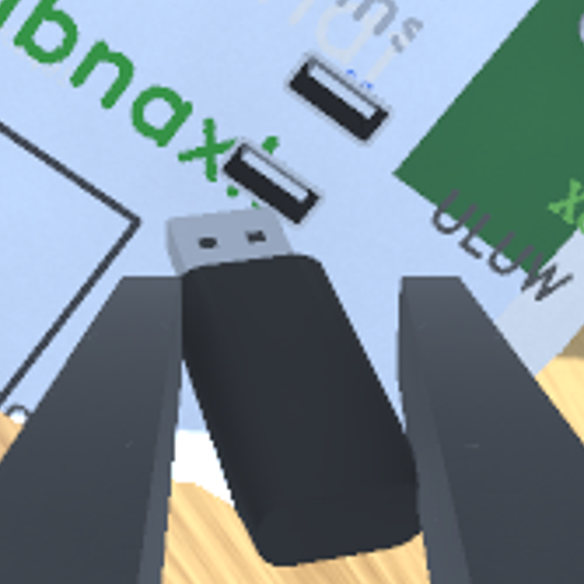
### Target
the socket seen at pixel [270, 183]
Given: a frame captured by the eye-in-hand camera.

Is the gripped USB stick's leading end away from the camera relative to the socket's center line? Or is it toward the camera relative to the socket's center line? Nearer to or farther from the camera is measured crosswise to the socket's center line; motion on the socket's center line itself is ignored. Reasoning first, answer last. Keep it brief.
Leading end at [219, 227], socket at [270, 183]
Gap along the axis ≈ 25.8 mm
Pushed straight in, it lands at [224, 151]
Its miss has a component of 30.8 px toward the camera
Scale that way ≈ 7.48 px/mm
Offset = 30.8 / 7.48 = 4.1 mm
So: toward
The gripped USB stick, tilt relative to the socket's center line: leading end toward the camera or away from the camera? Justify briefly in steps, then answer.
Leading end at [219, 227]
30 mm back along its center line: [292, 402]
If it were straight, that would be at [210, 347]
The difference has a component of 60.9 px away from the camera
At about 9.41 px/mm, that's 60.9 / 9.41 = 6.5 mm
Its rear end leans asin(6.5 / 30) = 13° that way, so its leading end points toward the camera
So: toward
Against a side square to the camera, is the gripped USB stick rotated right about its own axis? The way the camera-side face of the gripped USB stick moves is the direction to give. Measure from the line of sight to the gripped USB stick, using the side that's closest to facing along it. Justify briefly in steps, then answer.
Across its leading end, its midline runs from [166, 234] to [271, 221]
Square to the camera, that would run from [169, 248] to [269, 206]
So it's rolled about 19° right
So: yes
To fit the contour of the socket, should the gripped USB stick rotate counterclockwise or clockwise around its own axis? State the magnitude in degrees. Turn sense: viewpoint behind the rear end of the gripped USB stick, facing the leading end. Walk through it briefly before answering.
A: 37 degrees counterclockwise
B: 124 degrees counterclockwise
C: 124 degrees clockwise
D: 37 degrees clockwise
Across its leading end, its midline runs from [166, 234] to [271, 221]
Matched to the socket, that would run from [176, 205] to [260, 248]
So it's rolled about 37° counterclockwise
So: D
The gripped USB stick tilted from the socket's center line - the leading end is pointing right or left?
left
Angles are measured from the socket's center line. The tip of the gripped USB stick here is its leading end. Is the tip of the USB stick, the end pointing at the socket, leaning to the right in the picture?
No
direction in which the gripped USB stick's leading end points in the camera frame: [-0.25, -0.60, 0.76]
